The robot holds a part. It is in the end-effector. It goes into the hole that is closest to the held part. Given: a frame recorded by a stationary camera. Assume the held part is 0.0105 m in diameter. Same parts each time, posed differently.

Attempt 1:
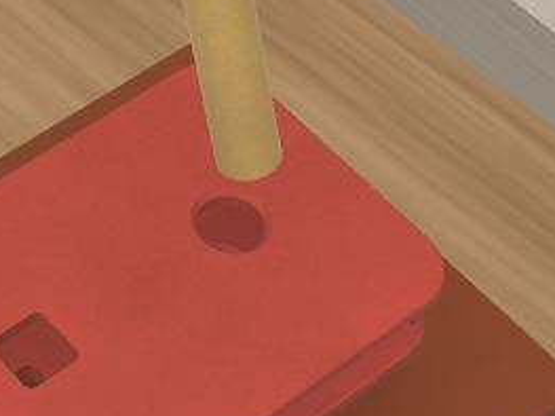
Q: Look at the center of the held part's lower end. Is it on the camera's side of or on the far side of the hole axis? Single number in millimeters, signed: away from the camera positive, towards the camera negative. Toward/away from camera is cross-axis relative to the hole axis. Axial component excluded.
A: 2

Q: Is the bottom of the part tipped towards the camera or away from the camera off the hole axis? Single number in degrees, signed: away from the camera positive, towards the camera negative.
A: -7

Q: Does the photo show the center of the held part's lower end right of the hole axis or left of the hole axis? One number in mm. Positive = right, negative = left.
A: 0

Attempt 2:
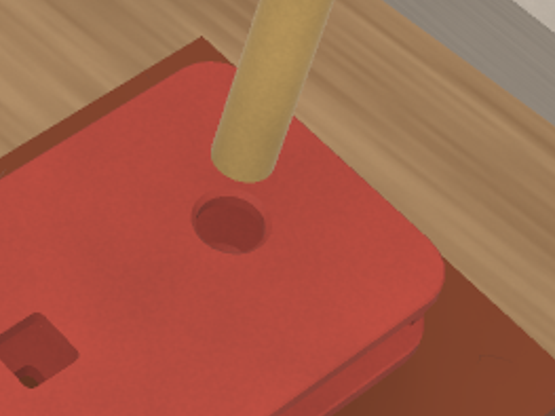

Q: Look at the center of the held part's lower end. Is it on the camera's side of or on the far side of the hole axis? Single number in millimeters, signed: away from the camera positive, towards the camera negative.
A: 5

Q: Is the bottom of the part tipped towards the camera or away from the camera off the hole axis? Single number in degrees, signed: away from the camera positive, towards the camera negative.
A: -6

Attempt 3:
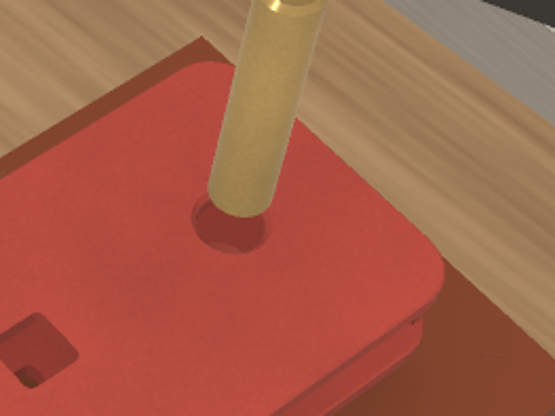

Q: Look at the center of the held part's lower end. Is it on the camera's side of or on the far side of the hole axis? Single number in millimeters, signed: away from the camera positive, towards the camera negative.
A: 0

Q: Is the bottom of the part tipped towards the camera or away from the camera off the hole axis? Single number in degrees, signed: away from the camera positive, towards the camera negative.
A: 0

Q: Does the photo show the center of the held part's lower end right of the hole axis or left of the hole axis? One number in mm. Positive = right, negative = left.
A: 0

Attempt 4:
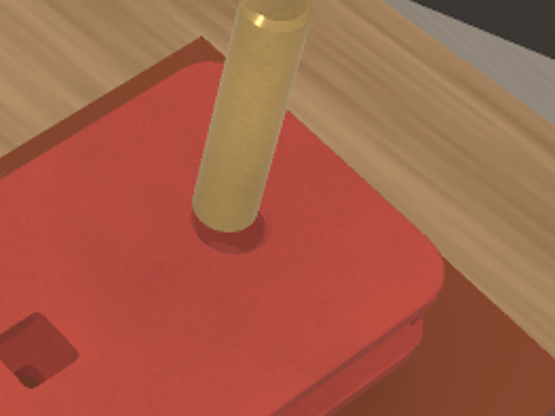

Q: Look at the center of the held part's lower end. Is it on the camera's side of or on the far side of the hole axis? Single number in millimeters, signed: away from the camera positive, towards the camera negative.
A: -4

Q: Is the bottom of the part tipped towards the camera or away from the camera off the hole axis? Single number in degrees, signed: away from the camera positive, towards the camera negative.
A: 0

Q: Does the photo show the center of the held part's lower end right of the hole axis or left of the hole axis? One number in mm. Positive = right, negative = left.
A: -2

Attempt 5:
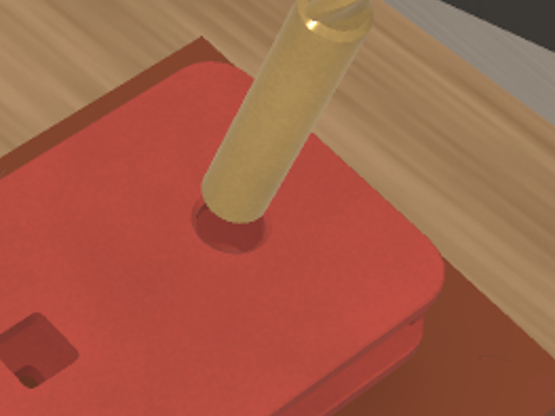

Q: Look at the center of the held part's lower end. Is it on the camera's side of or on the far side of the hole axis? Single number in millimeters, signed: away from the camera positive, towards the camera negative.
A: -14

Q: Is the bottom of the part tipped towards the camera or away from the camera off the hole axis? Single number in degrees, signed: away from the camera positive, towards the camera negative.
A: 4

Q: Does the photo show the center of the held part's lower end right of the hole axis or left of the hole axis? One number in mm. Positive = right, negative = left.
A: -1

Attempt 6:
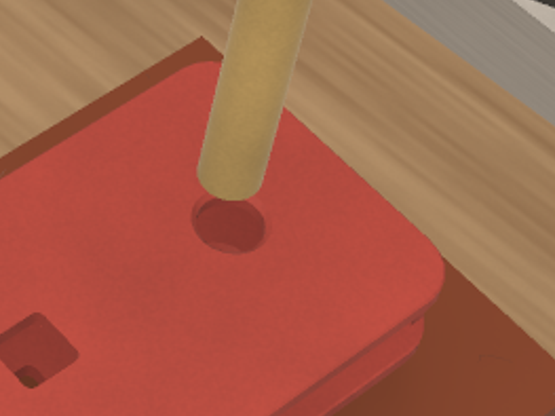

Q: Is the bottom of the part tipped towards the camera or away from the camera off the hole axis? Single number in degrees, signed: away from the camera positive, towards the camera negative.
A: 0

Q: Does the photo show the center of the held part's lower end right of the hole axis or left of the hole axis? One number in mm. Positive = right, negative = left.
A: -2

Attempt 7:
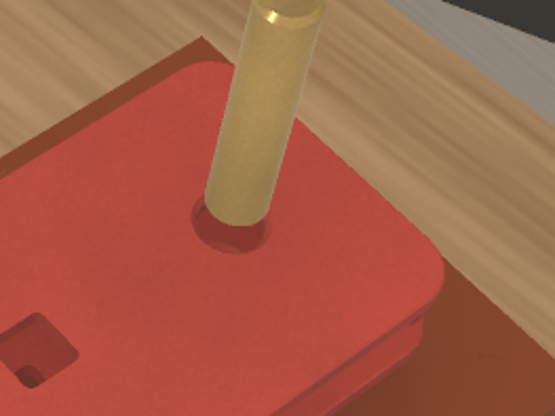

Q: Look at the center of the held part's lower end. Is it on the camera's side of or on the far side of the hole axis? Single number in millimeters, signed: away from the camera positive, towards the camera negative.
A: 0

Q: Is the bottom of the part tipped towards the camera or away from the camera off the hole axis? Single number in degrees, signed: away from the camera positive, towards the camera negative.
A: 0

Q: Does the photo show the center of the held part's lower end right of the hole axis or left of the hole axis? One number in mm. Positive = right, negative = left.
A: 0

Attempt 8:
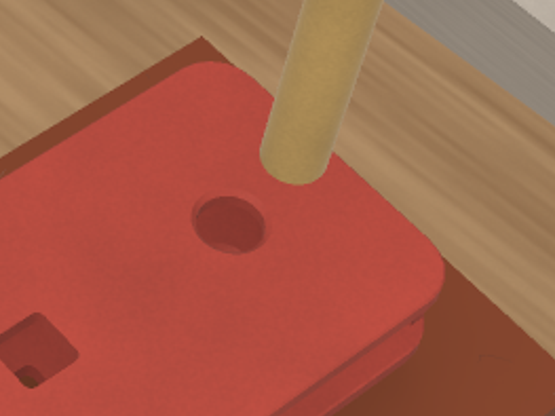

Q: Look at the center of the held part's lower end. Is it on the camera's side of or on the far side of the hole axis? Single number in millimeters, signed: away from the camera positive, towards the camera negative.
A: -4

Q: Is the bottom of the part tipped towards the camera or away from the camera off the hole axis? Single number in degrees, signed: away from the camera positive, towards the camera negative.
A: 3

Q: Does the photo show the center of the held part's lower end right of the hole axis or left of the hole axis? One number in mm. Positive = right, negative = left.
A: 7
